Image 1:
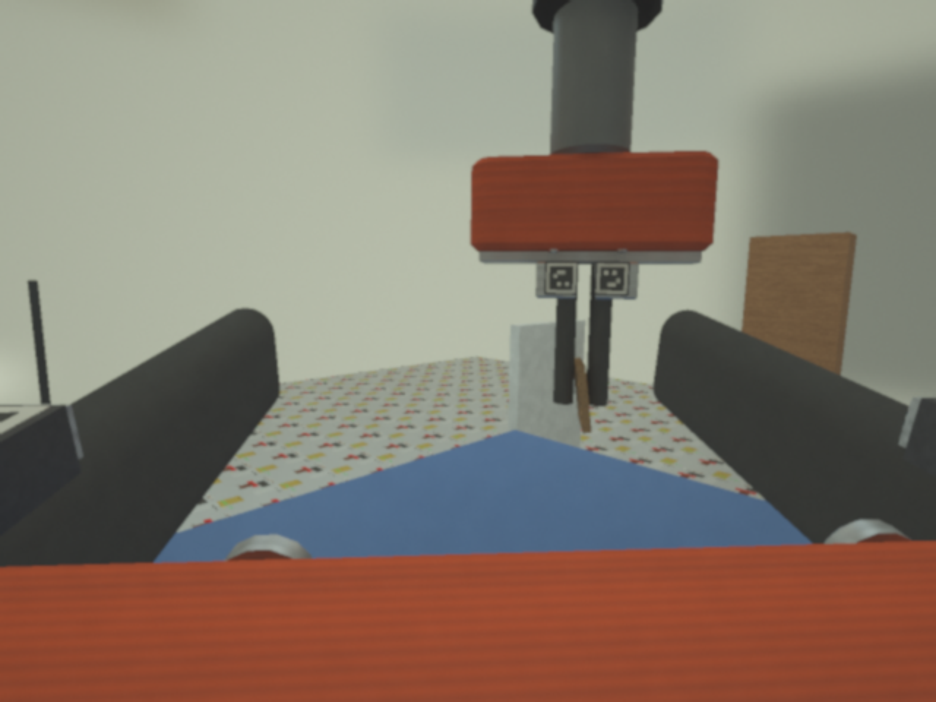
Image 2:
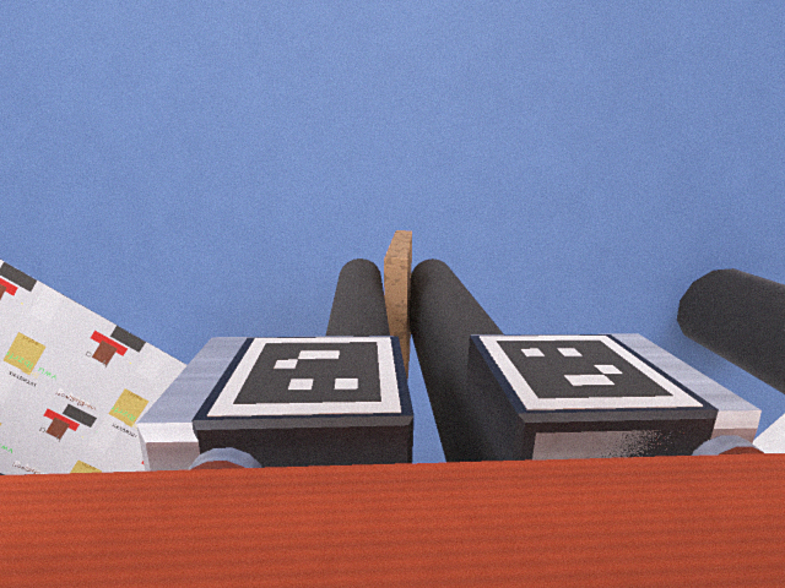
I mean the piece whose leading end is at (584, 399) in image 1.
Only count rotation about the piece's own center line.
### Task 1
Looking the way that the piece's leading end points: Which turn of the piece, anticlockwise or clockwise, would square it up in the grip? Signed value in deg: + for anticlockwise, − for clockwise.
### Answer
8
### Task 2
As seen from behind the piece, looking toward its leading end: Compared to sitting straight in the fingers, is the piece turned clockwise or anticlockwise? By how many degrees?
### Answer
8 degrees clockwise
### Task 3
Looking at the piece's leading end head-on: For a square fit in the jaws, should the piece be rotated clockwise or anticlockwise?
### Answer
clockwise
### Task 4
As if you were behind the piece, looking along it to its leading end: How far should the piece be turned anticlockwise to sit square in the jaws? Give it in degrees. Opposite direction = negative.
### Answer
8
